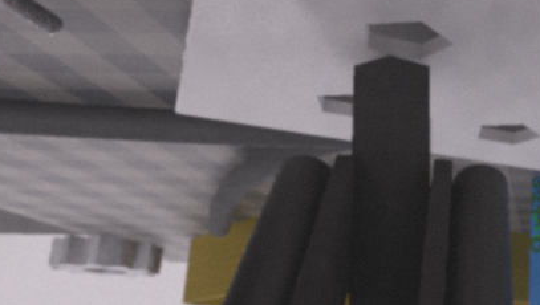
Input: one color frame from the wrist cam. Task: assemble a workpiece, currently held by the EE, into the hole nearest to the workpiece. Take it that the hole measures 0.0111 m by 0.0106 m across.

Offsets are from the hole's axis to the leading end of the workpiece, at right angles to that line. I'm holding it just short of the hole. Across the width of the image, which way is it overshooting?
To the left.

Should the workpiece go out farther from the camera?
No

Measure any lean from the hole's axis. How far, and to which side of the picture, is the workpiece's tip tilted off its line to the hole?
3° to the left

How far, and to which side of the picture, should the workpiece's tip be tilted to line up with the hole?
3° to the right

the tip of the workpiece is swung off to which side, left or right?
left

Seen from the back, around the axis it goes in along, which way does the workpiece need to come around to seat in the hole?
Clockwise

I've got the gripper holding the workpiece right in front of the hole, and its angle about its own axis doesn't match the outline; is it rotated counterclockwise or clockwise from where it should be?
It's rotated 21° counterclockwise from where it should be.
